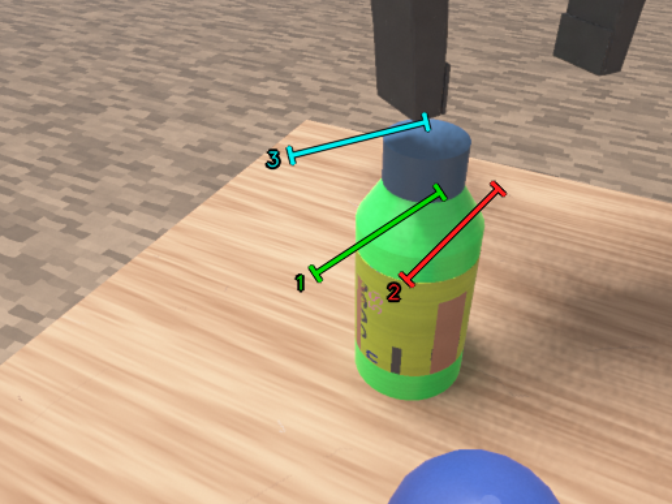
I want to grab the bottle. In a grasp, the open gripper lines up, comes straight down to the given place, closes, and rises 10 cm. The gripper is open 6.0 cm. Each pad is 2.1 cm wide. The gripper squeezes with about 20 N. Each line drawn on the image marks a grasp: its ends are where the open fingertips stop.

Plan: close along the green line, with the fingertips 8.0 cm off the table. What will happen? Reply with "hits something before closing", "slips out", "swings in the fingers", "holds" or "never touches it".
hits something before closing
